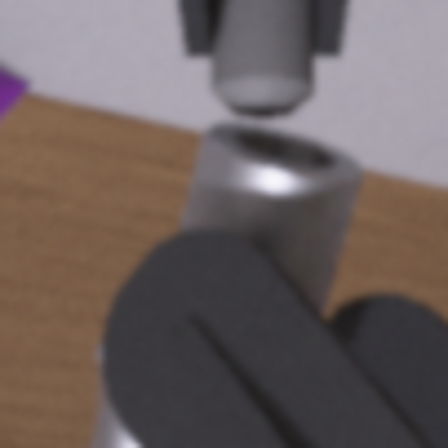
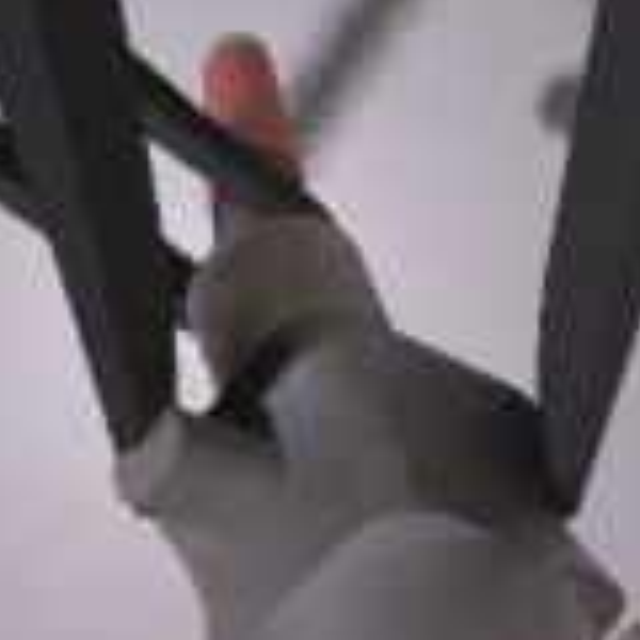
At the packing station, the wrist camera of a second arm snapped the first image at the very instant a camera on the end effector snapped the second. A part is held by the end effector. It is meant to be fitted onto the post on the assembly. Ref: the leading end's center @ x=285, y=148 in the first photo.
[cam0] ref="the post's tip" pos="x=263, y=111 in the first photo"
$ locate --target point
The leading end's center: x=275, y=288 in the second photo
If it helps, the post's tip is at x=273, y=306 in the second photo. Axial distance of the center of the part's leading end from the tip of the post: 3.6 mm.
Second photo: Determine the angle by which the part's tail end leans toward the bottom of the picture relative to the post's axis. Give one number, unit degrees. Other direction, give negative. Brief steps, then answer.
Leading end at x=275, y=288
30 mm back along its center line: x=386, y=574
If it were straight, that would be at x=294, y=402
The difference has a component of 194.9 px toward the bottom of the picture
At about 14.37 px/mm, that's 194.9 / 14.37 = 13.6 mm
Its tail end leans asin(13.6 / 30) = 27° that way, so its leading end points toward the top of the picture
Final answer: 27
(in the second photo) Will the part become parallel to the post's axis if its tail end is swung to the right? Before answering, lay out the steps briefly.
Leading end at x=275, y=288
30 mm back along its center line: x=386, y=574
If it were straight, that would be at x=294, y=402
The difference has a component of 97.6 px to the right
At about 15.0 px/mm, that's 97.6 / 15.0 = 6.5 mm
Its tail end leans asin(6.5 / 30) = 13° that way, so its leading end points to the left
Final answer: No
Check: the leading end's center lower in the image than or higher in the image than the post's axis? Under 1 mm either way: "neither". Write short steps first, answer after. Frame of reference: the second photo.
Leading end at x=275, y=288, post at x=273, y=306
Gap along the axis ≈ 3.6 mm
Pushed straight on, it lands at x=273, y=277
Its miss has a component of 29.0 px toward the top of the picture
Scale that way ≈ 12.61 px/mm
Offset = 29.0 / 12.61 = 2.3 mm
Final answer: Higher
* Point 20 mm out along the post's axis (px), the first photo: x=263, y=340
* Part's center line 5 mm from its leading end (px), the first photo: x=271, y=203
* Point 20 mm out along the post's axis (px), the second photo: x=284, y=377
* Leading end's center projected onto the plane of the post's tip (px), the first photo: x=285, y=108
